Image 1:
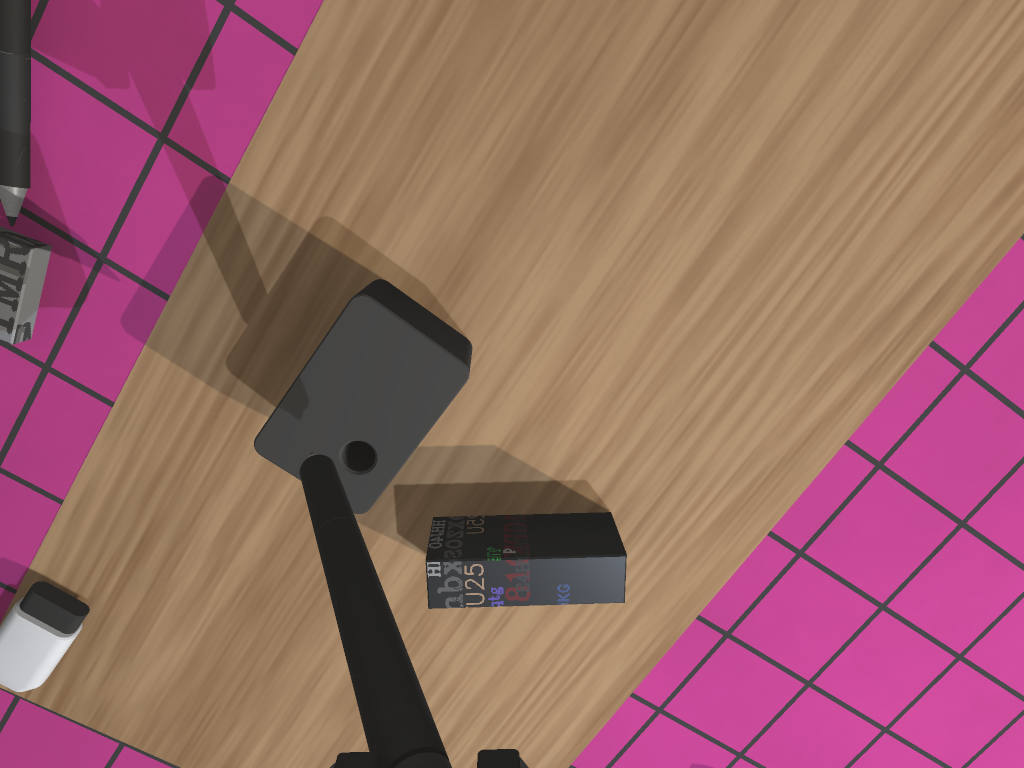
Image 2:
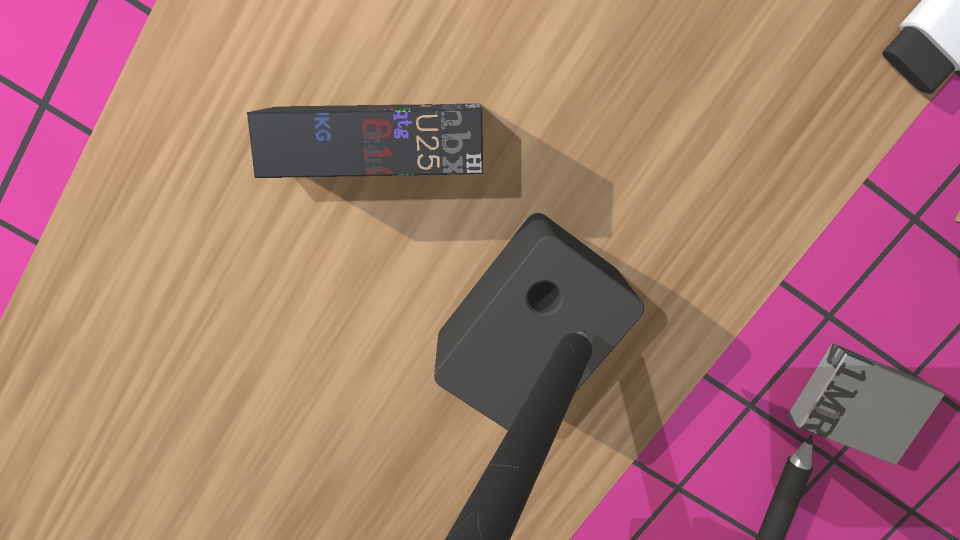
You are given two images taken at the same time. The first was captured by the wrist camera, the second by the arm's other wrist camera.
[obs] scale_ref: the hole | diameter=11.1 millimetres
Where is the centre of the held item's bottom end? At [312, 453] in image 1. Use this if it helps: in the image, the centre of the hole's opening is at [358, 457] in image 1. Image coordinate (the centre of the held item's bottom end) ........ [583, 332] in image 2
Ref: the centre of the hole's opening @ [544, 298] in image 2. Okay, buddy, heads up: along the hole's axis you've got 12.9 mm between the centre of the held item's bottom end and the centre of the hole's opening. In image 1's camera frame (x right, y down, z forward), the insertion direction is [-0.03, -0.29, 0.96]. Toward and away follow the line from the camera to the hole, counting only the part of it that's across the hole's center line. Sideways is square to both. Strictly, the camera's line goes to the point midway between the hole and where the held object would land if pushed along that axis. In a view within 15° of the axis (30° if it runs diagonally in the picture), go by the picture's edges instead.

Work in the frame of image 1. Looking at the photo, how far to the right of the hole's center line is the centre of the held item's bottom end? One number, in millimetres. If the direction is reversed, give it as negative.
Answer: -13.1

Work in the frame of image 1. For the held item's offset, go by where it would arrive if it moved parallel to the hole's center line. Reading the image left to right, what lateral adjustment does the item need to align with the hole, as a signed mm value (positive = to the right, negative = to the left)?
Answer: +13.1 mm

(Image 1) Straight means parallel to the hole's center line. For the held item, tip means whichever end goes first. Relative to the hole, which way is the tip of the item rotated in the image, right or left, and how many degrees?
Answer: Left, 18 degrees
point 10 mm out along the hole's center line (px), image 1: [351, 469]
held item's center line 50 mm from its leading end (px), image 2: [545, 406]
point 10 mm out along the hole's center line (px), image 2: [548, 309]
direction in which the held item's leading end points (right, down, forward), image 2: [0.33, -0.27, 0.90]
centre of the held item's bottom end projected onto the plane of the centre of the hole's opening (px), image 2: [577, 316]
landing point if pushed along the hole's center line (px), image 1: [322, 438]
